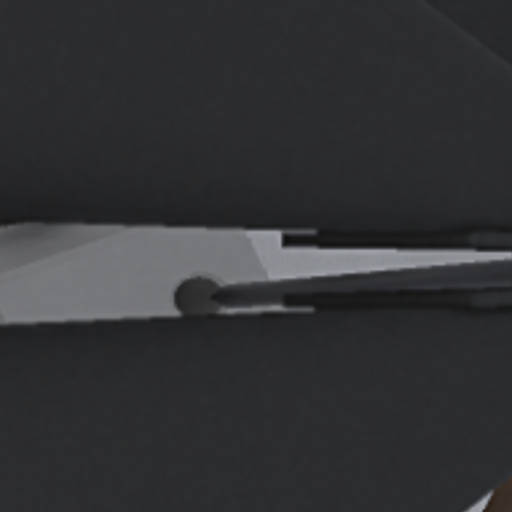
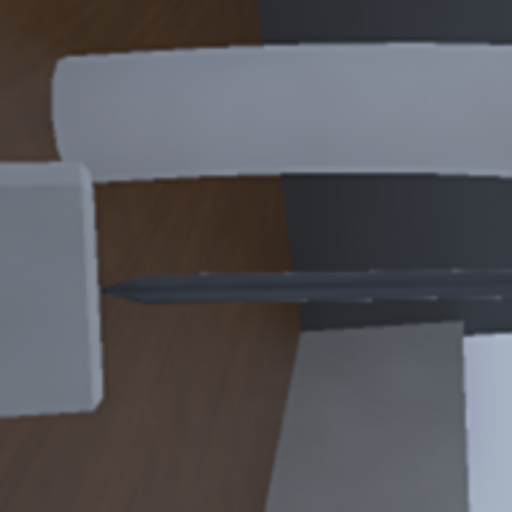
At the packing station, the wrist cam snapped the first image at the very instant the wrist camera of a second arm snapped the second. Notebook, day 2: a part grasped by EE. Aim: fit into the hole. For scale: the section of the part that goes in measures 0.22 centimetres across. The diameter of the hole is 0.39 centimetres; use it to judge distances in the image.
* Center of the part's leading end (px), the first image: (211, 298)
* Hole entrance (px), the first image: (201, 298)
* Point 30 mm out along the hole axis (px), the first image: (386, 296)
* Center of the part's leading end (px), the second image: (99, 290)
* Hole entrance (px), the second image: (97, 293)
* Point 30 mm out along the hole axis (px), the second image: (476, 275)
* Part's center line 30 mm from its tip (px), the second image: (485, 283)
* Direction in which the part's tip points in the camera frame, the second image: [-0.97, 0.02, -0.22]
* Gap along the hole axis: 0.2 mm
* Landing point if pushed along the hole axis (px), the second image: (97, 290)
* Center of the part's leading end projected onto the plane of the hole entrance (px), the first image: (211, 298)

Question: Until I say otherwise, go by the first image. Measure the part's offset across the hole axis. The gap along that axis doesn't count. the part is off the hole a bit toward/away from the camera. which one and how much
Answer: away, 0.7 mm

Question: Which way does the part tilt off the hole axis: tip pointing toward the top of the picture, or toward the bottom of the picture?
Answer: Down

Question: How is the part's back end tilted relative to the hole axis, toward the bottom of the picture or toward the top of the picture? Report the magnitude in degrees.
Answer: Up, 2°

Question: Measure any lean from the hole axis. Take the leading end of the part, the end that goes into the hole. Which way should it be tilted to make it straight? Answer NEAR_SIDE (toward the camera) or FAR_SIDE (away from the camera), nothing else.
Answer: FAR_SIDE

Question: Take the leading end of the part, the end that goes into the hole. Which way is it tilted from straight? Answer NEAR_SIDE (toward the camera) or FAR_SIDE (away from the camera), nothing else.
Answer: NEAR_SIDE
